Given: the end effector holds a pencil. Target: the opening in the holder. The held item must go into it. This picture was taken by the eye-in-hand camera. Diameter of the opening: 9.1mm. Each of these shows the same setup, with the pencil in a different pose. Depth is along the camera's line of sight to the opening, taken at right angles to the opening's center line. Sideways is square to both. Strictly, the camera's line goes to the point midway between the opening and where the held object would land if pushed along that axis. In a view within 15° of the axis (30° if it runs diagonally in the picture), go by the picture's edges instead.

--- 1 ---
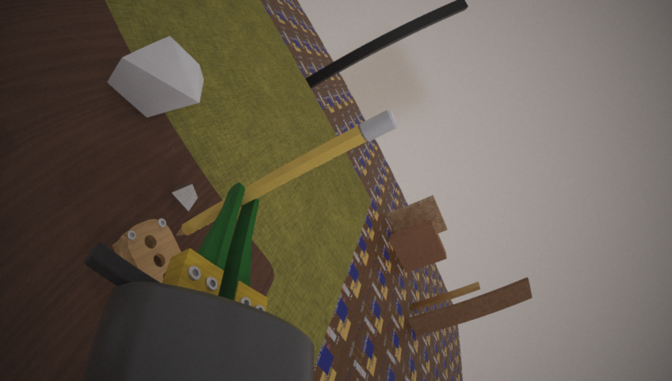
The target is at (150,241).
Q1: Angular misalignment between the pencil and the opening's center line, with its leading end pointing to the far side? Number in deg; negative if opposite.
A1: -1
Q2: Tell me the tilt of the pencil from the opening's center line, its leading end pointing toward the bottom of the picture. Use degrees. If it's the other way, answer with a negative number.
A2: +1
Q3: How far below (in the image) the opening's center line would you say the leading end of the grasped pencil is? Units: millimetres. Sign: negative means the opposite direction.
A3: +4.7
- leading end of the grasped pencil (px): (177,234)
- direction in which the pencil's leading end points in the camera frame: [-0.85, 0.39, 0.35]

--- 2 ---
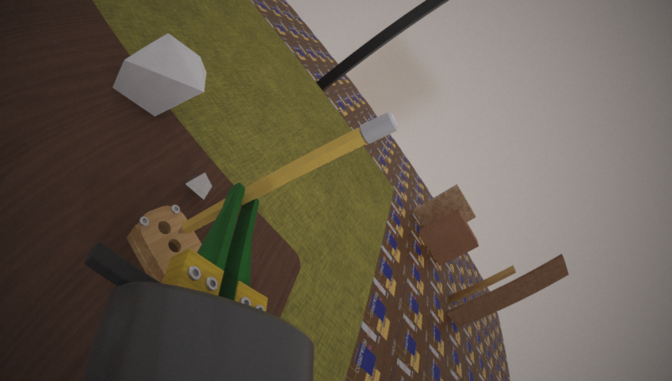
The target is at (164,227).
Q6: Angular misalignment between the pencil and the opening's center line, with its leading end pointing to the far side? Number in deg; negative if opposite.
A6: 0
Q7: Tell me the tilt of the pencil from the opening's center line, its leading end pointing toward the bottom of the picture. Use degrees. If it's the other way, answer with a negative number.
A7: -9
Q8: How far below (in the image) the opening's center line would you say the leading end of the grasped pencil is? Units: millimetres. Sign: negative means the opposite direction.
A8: +8.4
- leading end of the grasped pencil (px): (177,233)
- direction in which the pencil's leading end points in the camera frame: [-0.85, 0.38, 0.36]

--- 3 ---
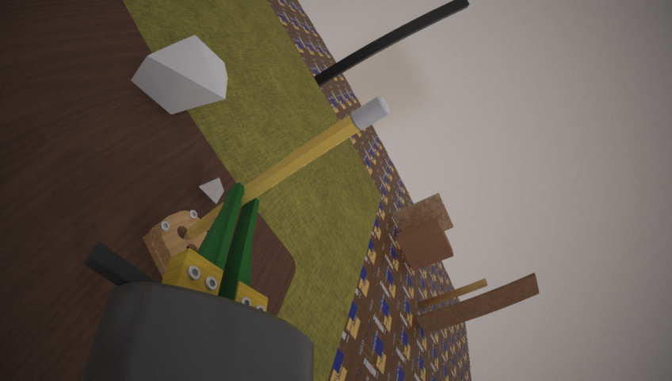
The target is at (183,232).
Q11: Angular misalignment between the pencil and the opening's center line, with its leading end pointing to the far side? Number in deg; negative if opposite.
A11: +1
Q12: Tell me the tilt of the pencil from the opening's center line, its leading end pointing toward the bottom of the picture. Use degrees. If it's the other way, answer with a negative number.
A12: +4
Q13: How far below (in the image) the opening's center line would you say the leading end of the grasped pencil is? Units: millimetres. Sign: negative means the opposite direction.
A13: +4.4
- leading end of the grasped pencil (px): (183,239)
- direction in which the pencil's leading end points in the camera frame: [-0.80, 0.45, 0.39]

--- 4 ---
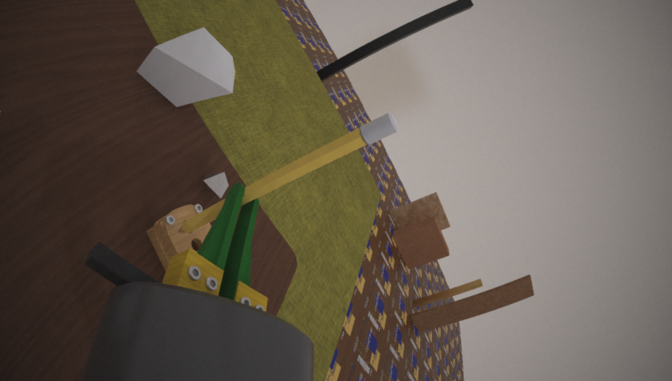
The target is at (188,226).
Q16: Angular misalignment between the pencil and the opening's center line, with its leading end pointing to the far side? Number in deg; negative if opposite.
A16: 0
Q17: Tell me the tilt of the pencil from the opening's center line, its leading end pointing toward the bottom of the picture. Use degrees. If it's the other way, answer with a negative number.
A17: 0
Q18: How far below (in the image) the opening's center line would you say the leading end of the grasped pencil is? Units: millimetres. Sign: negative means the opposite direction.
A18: 0.0
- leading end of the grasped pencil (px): (177,232)
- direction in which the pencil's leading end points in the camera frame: [-0.85, 0.37, 0.37]

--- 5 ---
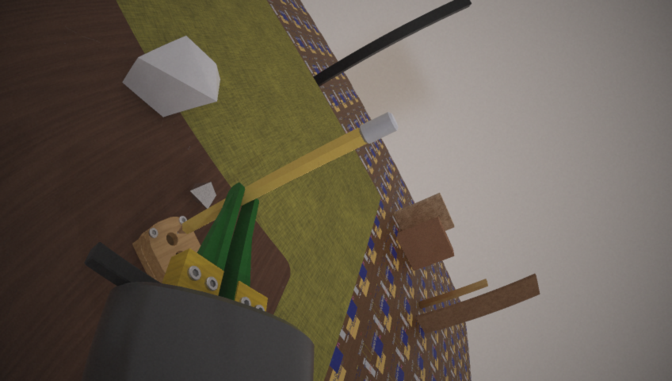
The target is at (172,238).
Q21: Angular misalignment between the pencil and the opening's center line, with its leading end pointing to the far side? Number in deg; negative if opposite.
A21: -1
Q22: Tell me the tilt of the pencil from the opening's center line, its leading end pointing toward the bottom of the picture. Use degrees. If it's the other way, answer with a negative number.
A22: -1
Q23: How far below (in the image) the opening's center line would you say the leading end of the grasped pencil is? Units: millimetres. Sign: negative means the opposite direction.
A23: -1.5
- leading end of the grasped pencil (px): (177,233)
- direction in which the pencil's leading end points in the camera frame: [-0.85, 0.38, 0.36]

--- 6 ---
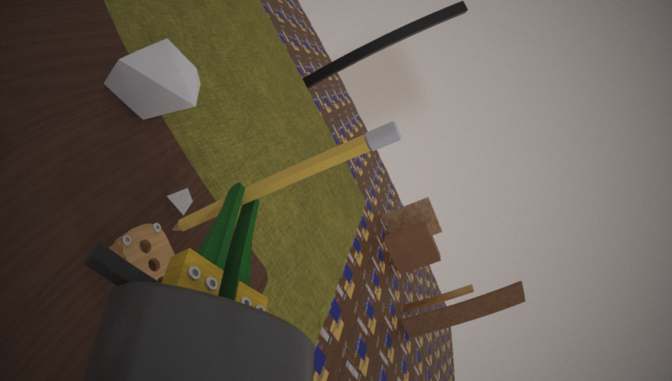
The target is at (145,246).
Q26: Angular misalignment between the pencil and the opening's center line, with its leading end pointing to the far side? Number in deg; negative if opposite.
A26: -1
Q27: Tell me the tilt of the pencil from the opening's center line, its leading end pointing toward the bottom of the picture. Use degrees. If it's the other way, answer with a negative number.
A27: -2
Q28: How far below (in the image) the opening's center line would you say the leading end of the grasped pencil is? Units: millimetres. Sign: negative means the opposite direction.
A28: -0.9
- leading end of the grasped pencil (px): (172,229)
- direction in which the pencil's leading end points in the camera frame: [-0.88, 0.34, 0.33]

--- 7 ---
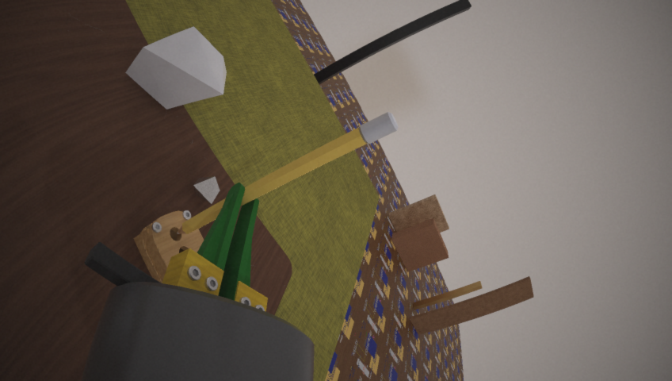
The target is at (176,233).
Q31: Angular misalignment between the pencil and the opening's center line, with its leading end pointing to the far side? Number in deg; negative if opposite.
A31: 0
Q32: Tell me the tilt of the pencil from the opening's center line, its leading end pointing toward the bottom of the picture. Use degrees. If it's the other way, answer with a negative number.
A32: 0
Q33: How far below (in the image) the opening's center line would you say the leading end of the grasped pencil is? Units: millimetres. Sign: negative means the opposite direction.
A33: 0.0
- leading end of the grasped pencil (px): (177,233)
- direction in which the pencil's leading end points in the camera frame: [-0.85, 0.38, 0.36]

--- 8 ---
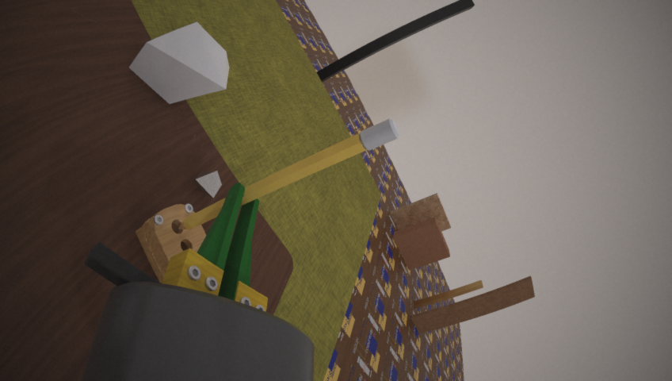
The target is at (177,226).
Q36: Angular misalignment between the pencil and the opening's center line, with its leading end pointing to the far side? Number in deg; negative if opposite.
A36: +2
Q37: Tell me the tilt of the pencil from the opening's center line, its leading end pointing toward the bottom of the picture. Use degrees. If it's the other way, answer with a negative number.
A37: -2
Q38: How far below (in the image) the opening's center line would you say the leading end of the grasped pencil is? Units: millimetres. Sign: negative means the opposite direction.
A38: +1.3
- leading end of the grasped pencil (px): (179,228)
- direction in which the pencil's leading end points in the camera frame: [-0.85, 0.34, 0.41]
